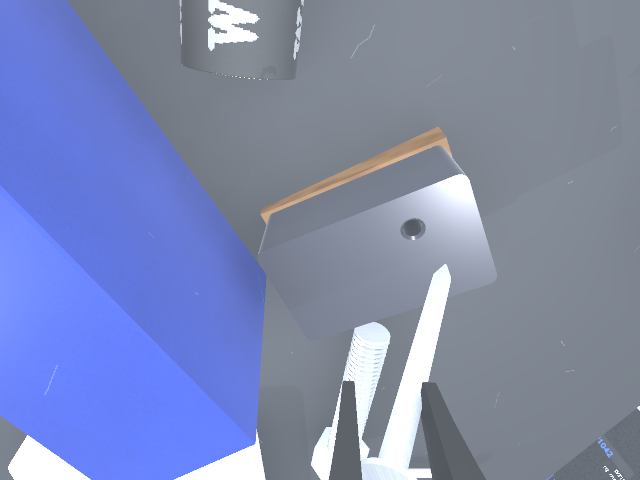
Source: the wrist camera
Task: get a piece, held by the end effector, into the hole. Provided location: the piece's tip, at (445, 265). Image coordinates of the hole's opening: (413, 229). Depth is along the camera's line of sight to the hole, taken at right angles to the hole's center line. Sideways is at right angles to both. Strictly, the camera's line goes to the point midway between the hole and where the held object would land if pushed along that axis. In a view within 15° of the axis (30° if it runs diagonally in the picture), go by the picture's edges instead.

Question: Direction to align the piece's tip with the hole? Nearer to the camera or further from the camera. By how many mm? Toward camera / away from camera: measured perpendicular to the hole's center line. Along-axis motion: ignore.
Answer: nearer, 7 mm

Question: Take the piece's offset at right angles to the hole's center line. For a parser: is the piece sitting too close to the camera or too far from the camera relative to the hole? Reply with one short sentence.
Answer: It is too far from the camera.

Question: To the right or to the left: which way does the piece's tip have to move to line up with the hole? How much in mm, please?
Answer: left, 5 mm

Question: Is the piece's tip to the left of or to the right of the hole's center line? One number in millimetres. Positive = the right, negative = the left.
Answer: 5

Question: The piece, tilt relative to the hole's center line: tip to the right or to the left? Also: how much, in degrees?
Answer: right, 18 degrees

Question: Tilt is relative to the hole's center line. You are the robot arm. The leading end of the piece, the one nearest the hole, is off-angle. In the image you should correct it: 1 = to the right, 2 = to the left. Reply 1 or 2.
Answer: 2

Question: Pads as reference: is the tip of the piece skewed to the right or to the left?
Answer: right

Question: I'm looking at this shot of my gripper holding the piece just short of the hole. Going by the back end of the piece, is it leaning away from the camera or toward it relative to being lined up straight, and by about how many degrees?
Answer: Toward the camera, 11°
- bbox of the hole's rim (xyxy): [403, 220, 422, 237]
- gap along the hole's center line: 13 mm
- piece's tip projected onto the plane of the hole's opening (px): (435, 241)
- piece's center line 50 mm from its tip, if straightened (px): (514, 422)
